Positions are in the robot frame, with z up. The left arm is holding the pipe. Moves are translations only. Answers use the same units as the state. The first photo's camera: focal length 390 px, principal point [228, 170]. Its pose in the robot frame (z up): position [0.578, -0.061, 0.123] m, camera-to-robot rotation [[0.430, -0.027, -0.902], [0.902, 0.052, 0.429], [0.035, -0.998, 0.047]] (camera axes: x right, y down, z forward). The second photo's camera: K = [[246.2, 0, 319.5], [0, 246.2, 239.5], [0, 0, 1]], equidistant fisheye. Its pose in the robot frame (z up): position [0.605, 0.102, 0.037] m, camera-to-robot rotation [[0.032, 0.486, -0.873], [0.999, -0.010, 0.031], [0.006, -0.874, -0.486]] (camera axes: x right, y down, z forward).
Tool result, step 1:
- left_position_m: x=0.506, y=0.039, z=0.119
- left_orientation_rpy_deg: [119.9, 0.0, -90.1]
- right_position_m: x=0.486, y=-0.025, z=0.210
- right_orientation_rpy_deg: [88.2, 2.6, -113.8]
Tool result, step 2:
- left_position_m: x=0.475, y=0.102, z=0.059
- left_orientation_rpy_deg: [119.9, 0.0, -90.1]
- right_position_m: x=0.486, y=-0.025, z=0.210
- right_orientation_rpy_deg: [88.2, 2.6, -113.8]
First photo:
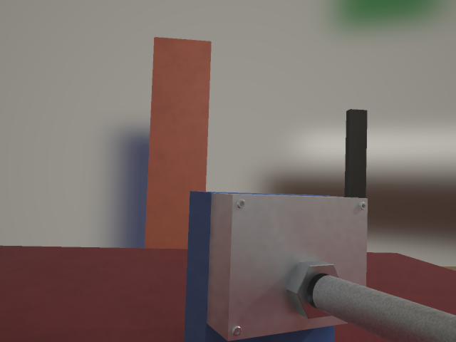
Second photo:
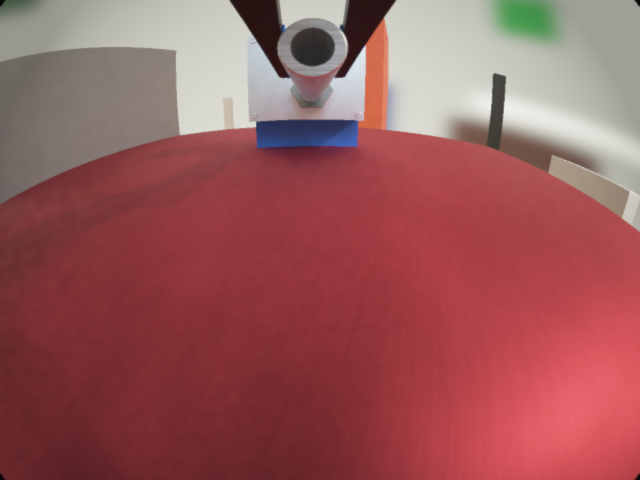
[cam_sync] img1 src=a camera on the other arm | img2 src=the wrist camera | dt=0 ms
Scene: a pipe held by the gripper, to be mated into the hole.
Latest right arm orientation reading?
[88.2, 2.6, -113.8]
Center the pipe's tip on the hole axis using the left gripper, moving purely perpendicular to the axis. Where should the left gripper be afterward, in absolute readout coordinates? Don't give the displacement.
x=0.475, y=0.102, z=0.059
